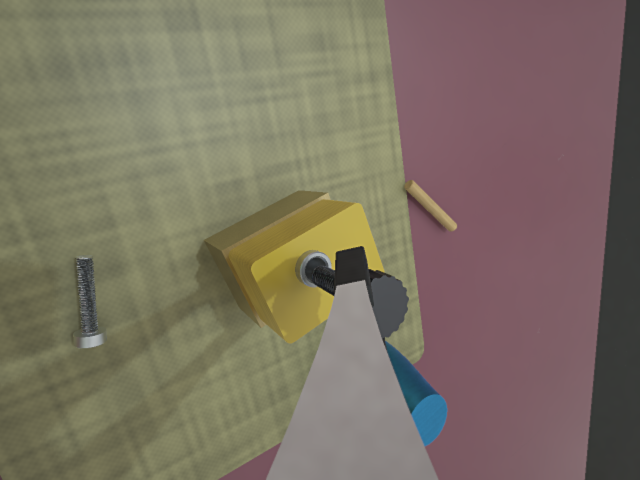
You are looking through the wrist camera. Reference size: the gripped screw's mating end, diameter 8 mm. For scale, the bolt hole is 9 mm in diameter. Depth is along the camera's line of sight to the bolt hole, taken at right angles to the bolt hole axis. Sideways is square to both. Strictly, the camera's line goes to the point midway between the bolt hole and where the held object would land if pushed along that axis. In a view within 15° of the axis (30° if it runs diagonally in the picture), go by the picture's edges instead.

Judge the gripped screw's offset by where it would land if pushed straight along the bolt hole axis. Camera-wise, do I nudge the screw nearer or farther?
nearer
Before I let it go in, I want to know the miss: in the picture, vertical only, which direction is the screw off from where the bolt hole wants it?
Down
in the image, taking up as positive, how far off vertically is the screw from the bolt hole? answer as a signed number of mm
-1.3 mm
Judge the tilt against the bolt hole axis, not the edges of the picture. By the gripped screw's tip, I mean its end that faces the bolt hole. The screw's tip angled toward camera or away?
away
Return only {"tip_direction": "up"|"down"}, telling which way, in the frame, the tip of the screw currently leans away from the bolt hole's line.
{"tip_direction": "up"}
